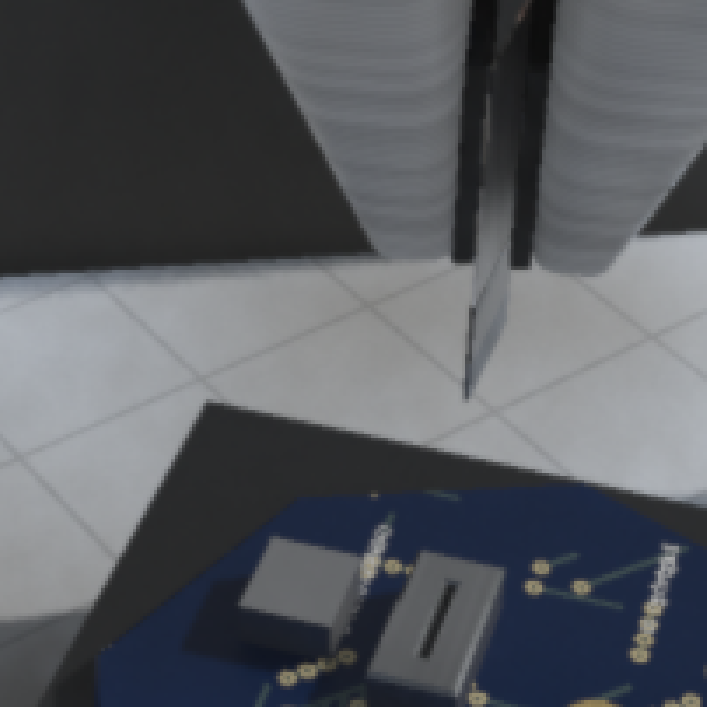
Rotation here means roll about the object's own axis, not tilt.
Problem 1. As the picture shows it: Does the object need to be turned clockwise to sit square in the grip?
No

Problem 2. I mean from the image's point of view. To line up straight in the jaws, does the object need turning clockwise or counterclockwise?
Counterclockwise

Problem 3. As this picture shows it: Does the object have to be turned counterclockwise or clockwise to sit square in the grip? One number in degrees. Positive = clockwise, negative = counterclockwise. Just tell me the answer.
-15
